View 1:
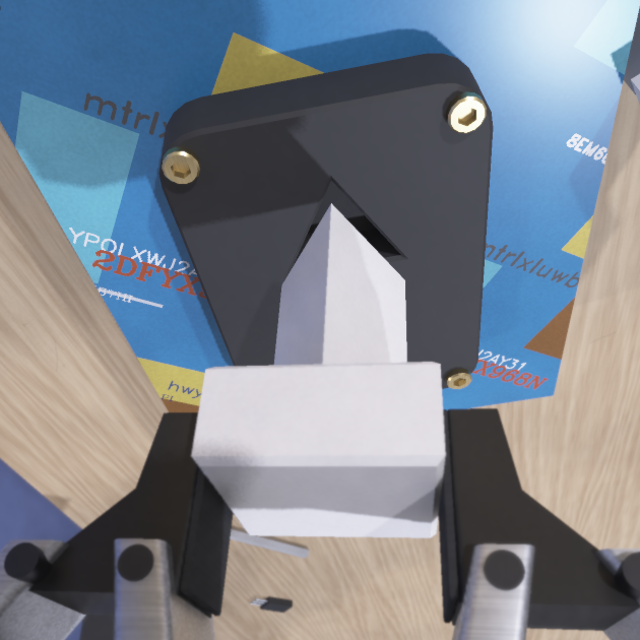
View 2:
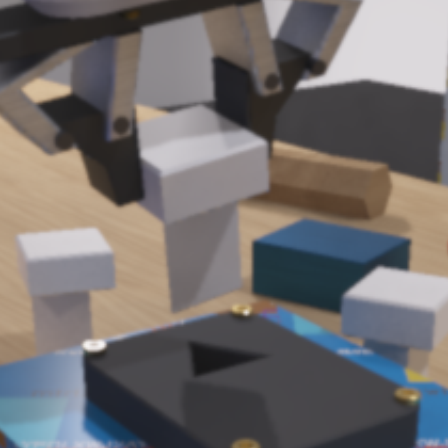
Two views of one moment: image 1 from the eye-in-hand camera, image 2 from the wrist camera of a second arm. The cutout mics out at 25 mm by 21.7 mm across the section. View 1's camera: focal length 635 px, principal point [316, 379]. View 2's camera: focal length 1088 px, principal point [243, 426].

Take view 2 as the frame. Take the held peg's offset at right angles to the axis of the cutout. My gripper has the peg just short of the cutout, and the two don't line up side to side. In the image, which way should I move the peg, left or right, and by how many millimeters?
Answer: Right, 6 mm
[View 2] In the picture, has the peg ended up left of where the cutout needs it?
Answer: Yes
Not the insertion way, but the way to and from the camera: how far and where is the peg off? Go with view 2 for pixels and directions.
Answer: 8 mm too far from the camera
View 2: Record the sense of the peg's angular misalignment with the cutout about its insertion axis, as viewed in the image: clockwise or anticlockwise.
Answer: clockwise
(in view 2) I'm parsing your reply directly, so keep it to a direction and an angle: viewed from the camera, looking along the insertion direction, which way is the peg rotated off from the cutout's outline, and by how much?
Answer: clockwise 1.6°
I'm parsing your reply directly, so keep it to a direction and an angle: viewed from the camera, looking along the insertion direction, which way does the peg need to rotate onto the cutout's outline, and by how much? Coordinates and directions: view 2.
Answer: counterclockwise 1.6°
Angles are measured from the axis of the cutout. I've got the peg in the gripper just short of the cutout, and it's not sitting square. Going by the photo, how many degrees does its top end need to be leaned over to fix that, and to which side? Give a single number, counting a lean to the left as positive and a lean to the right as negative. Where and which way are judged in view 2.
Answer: -2.8°
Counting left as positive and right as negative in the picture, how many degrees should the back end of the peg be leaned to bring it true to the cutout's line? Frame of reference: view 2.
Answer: -2.8°
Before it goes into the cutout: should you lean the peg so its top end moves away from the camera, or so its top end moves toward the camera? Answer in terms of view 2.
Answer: away
